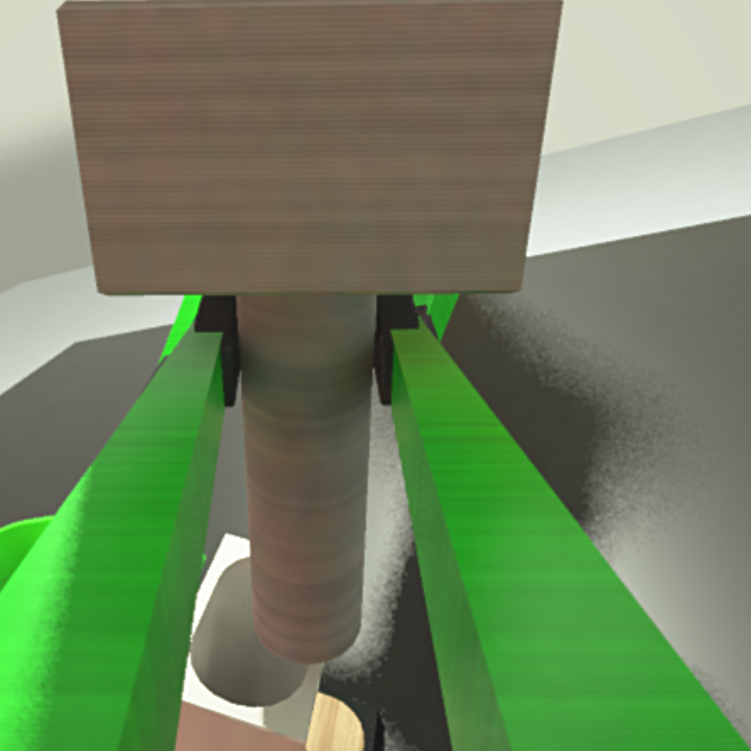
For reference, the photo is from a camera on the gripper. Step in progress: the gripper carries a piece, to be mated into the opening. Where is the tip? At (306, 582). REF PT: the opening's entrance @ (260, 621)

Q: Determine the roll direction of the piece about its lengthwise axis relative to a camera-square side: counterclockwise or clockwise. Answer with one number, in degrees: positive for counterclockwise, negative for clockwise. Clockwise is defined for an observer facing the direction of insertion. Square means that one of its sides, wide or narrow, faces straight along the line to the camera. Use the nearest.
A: 0
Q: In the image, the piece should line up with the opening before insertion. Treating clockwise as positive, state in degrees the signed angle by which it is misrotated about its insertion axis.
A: -12°
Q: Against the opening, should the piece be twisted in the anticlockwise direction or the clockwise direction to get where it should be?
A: clockwise
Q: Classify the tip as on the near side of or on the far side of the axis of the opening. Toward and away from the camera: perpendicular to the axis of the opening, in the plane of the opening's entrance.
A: far side
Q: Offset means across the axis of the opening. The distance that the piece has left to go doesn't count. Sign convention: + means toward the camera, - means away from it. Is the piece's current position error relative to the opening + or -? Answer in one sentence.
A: The error is -.
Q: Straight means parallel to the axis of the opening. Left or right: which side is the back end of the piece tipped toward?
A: Left
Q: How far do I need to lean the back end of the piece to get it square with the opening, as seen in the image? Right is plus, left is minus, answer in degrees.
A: 9°
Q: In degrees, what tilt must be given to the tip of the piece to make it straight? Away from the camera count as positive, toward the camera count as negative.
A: -5°
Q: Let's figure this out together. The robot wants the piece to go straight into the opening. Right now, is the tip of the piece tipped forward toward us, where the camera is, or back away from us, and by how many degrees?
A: Back away from us, 5 degrees.
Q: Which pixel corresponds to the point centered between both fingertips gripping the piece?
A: (305, 304)
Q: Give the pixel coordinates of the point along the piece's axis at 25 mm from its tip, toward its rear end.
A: (306, 494)
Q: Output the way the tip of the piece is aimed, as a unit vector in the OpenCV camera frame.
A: [0.02, 0.90, 0.44]
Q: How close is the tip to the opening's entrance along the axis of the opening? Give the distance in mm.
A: 13 mm
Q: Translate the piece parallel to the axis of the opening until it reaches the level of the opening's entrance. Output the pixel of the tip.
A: (297, 624)
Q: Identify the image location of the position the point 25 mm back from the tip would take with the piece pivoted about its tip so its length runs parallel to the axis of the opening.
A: (326, 489)
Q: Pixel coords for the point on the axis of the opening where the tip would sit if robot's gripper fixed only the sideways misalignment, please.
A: (267, 579)
